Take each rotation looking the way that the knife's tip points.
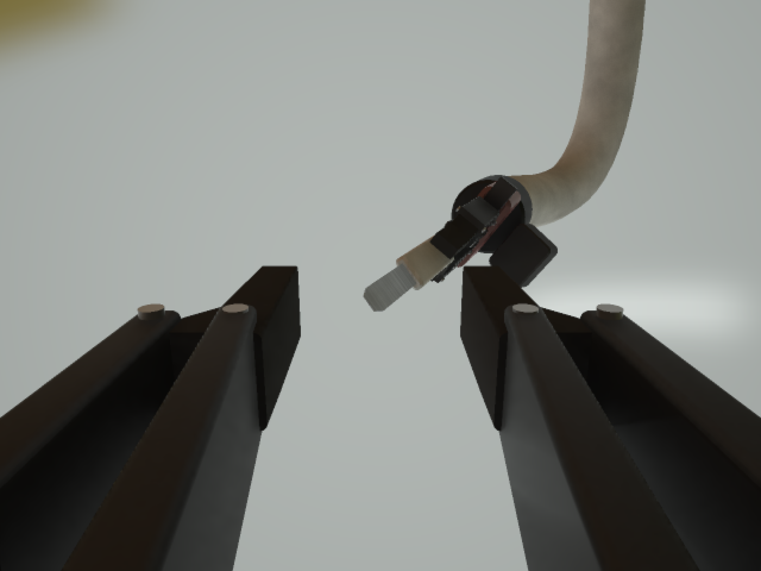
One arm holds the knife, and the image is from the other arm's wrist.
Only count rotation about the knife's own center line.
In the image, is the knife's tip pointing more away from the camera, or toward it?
toward
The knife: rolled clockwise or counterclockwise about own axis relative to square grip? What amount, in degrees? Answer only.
counterclockwise, 15 degrees
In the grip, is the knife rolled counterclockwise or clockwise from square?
counterclockwise
